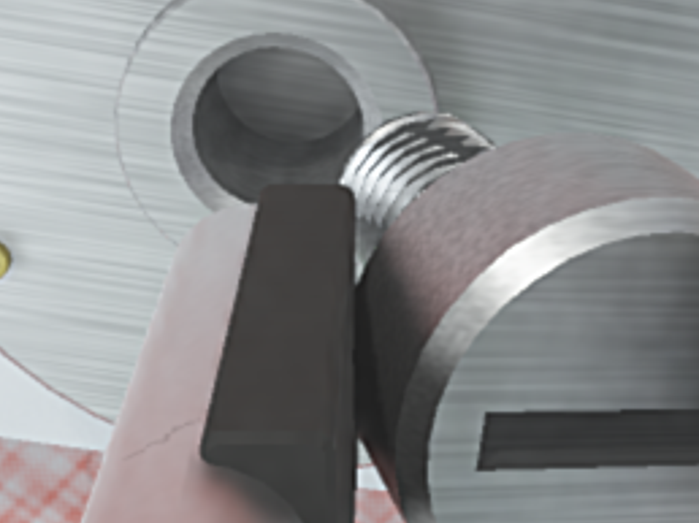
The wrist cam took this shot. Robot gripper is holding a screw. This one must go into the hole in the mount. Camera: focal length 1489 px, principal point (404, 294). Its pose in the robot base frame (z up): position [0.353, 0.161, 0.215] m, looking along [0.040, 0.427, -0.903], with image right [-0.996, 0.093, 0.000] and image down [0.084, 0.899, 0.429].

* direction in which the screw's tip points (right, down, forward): [-0.27, -0.38, 0.88]
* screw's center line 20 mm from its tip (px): (490, 274)
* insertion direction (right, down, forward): [0.00, -0.43, 0.90]
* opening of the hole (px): (276, 136)
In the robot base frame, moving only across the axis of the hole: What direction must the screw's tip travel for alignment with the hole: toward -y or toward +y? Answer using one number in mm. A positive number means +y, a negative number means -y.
-1.6
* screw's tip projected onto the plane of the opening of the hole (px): (417, 139)
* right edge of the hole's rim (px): (363, 146)
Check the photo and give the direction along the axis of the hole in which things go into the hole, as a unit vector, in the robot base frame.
[0.00, 0.00, -1.00]
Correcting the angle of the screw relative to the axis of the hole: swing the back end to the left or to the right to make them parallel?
left
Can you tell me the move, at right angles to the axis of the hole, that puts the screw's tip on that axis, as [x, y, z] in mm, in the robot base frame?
[13.9, -1.6, 0.0]
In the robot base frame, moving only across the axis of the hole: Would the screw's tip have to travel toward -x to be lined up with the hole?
no
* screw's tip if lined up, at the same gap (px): (264, 190)
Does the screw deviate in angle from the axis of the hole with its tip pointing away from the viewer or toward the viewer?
away
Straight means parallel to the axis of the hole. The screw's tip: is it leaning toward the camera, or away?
away
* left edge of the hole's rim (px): (189, 127)
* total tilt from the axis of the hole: 16°
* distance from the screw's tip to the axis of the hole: 14.0 mm
